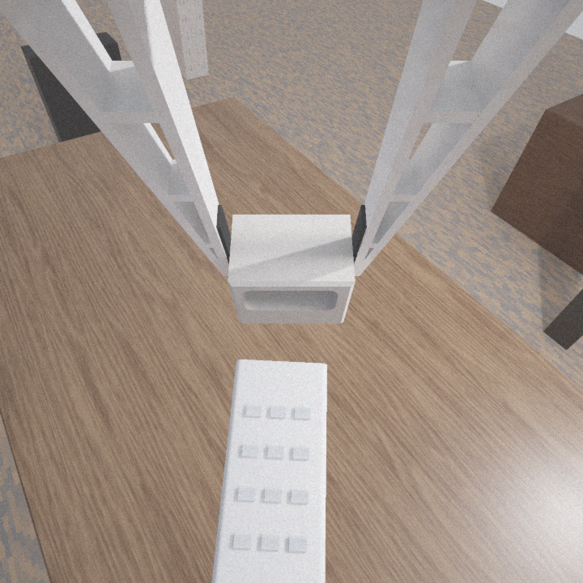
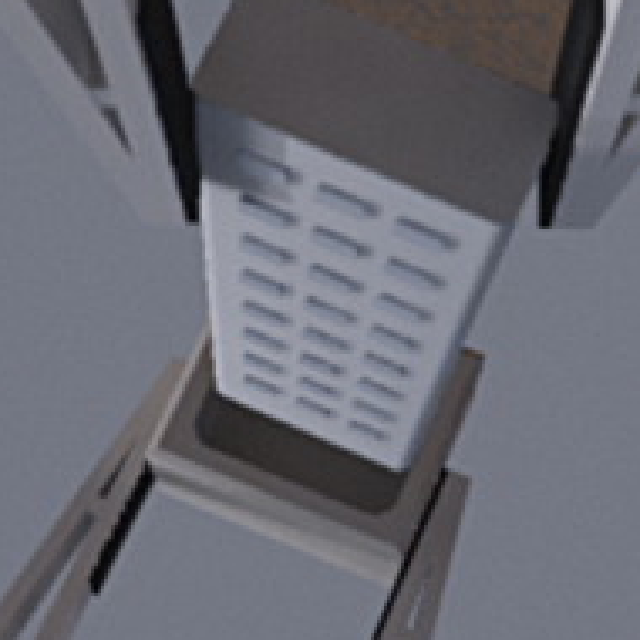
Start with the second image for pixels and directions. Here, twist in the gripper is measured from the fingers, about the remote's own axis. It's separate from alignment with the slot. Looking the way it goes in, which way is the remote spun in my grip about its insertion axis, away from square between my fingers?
Clockwise
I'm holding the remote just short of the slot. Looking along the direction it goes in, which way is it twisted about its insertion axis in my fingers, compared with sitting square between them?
Clockwise
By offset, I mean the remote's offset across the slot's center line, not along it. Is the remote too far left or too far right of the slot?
right
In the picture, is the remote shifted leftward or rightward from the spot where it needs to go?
It's shifted rightward.
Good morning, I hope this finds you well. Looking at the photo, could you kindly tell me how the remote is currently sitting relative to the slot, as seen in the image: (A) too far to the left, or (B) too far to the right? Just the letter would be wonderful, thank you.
B
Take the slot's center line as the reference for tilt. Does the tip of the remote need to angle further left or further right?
Further right
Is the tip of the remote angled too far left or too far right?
Too far left
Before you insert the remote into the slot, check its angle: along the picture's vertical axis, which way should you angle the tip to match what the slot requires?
Down
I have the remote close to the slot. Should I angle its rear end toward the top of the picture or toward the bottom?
Top
